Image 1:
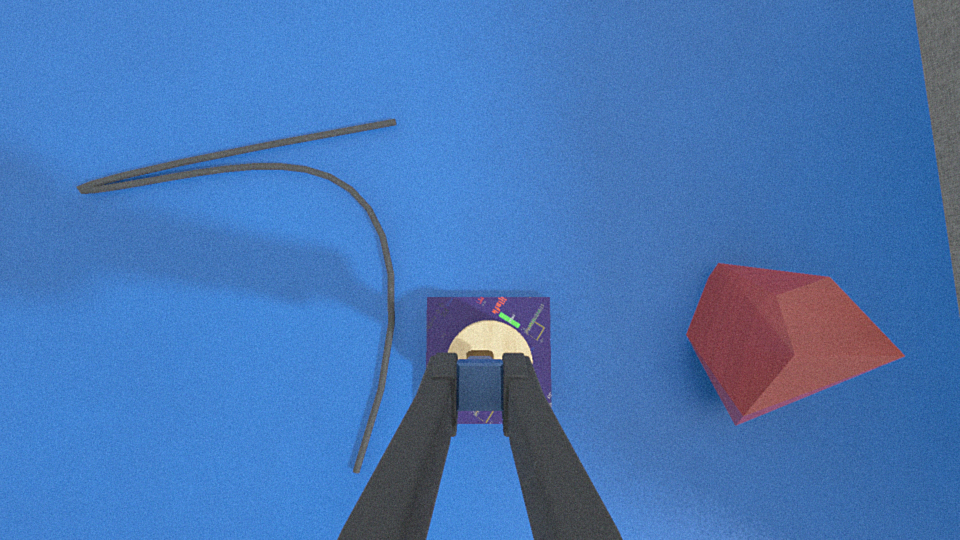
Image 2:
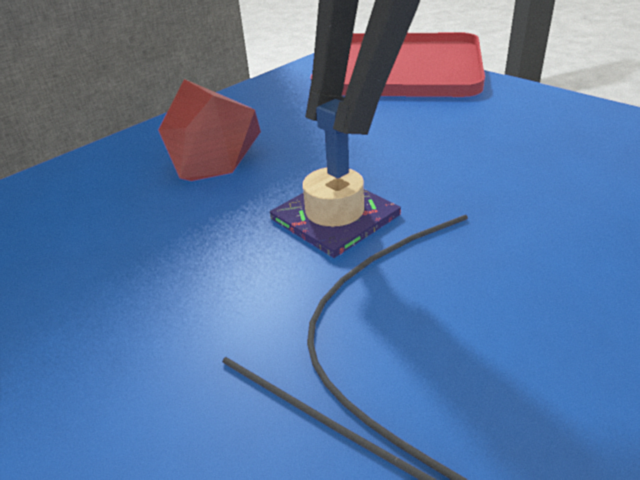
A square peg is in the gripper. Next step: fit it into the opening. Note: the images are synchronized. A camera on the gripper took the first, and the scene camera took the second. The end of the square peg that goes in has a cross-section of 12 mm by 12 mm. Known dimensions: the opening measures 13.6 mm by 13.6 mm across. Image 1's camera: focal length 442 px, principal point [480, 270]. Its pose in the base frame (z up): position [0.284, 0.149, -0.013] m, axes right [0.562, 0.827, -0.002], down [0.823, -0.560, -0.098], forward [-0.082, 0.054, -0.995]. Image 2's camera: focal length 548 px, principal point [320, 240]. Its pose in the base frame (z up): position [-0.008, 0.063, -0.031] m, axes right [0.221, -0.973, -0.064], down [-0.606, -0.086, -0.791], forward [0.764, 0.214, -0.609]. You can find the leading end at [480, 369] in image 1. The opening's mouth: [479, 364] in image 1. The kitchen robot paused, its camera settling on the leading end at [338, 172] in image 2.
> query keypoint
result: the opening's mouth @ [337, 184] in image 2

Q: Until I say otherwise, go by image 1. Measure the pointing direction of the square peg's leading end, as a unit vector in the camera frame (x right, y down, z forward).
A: [0.00, 0.09, 1.00]
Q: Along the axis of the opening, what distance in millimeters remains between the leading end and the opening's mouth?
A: 8.6 mm
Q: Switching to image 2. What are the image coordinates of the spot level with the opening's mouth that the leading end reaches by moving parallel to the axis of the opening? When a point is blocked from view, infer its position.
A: [338, 183]
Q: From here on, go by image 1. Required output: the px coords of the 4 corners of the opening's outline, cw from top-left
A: [465, 350], [494, 350], [494, 378], [465, 378]
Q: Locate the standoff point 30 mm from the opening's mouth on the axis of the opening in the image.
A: [479, 372]
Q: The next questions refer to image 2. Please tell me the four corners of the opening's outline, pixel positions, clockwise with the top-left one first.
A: [323, 184], [337, 176], [351, 183], [337, 191]
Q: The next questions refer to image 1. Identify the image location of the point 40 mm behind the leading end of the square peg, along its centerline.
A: [480, 383]
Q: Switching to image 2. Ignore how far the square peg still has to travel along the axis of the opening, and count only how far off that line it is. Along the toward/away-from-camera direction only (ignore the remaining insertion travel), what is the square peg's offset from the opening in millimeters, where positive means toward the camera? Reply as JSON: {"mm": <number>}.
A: {"mm": -0.8}
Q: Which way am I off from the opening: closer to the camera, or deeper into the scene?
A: Deeper into the scene.
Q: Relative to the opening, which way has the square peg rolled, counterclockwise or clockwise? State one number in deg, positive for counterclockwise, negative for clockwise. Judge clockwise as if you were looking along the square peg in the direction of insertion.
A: 0
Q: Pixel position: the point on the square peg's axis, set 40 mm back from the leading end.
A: [335, 117]
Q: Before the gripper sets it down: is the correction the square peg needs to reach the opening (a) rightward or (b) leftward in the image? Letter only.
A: b
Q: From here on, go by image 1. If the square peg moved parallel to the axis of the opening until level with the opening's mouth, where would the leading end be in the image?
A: [480, 366]
